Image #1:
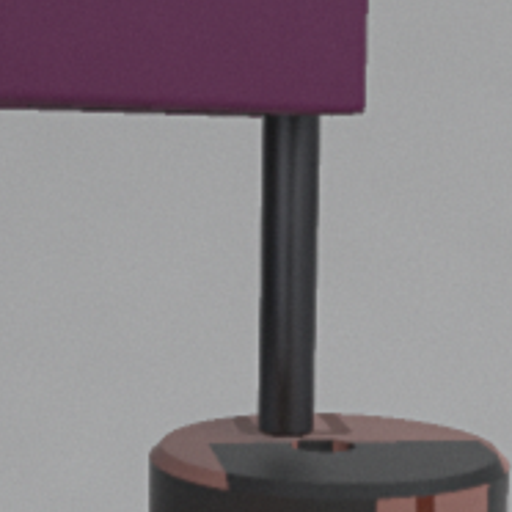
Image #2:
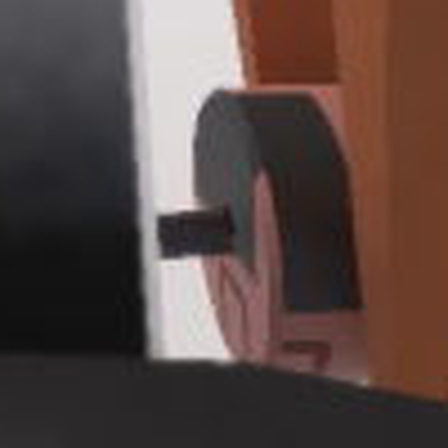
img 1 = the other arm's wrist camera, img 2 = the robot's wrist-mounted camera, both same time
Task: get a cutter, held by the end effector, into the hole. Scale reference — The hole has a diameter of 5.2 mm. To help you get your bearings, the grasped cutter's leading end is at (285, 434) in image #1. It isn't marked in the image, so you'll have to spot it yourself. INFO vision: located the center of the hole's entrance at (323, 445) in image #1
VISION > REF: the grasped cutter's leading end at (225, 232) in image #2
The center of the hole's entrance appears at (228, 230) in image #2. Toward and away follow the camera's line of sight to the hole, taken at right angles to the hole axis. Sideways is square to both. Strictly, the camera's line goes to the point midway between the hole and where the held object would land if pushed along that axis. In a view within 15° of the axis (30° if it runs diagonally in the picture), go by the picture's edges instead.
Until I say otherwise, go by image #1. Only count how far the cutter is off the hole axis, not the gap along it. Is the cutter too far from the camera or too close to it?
Too close to the camera, by 2.0 mm.
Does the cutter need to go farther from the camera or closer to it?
Farther from the camera, by 2.0 mm.
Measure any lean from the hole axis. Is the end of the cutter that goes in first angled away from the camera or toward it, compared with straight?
toward
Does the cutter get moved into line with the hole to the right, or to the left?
right
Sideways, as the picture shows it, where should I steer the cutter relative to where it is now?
Further right
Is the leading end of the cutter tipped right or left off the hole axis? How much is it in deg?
0 degrees
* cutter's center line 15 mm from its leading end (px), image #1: (289, 236)
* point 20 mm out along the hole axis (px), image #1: (330, 185)
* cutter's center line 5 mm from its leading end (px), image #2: (175, 235)
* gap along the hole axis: 1.2 mm
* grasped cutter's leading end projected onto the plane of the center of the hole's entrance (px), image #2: (237, 231)
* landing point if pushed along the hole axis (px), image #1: (285, 449)
